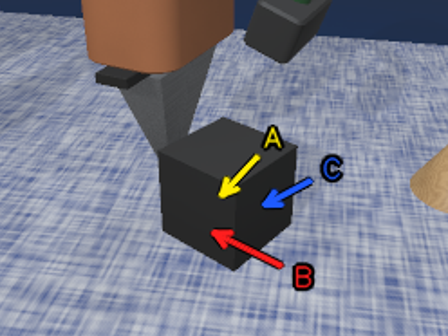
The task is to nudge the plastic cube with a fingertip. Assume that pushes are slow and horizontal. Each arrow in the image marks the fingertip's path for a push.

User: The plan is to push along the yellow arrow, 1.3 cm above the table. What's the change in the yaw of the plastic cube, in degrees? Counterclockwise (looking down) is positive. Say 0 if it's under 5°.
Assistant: 24
